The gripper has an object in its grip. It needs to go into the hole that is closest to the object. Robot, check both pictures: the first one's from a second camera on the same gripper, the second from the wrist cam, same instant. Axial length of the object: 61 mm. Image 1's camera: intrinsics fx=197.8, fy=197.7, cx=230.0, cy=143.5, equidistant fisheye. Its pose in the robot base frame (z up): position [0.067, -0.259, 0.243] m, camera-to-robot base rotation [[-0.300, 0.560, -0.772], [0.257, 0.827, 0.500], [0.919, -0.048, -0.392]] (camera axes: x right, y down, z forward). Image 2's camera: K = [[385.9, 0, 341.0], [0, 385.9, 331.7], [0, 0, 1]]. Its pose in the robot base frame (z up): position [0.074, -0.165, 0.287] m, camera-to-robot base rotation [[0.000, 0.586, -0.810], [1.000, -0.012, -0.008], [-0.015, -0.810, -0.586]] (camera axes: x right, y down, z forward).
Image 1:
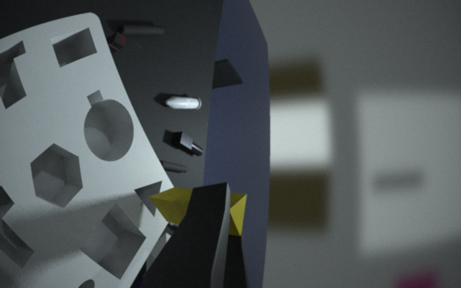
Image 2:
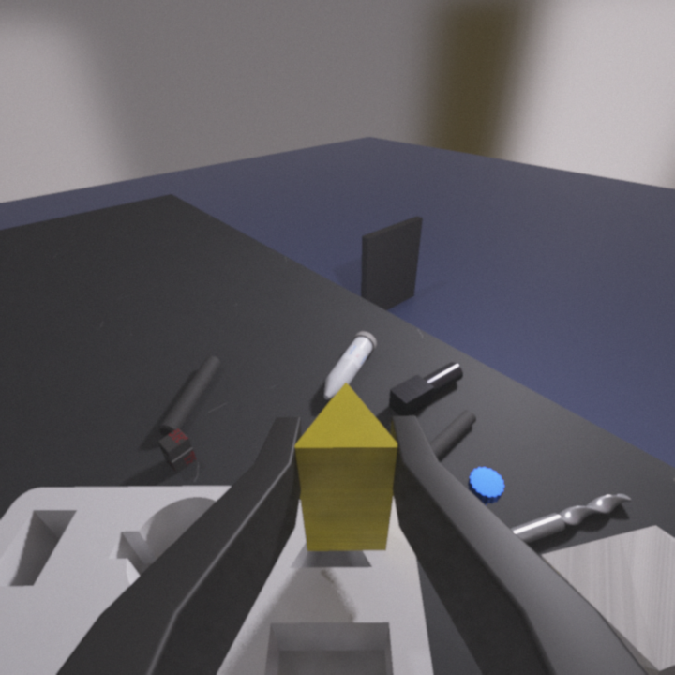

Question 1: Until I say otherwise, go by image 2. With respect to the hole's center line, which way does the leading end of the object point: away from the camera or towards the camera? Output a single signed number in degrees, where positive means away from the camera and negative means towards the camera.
1

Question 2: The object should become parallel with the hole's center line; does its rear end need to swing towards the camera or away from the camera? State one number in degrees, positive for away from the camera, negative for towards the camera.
1

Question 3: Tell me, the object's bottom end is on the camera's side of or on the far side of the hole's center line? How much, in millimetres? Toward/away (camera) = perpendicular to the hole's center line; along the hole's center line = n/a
1 mm to the far side

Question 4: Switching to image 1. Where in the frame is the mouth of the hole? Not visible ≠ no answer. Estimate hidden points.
(150, 196)

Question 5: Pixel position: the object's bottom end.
(163, 202)

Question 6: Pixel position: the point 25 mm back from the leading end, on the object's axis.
(190, 206)

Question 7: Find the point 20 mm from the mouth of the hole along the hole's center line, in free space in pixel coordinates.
(169, 198)

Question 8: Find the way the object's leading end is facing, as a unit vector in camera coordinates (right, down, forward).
[-0.91, 0.03, 0.41]

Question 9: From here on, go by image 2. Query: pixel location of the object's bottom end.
(346, 527)

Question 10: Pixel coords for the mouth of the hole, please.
(331, 543)

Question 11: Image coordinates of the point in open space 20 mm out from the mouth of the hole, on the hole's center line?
(329, 516)

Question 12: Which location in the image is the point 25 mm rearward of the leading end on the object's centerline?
(346, 492)

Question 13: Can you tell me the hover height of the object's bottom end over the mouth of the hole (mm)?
10

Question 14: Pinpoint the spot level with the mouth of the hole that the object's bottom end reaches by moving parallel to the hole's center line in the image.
(346, 540)

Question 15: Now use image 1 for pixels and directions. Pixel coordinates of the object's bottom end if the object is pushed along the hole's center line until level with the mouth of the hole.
(154, 200)
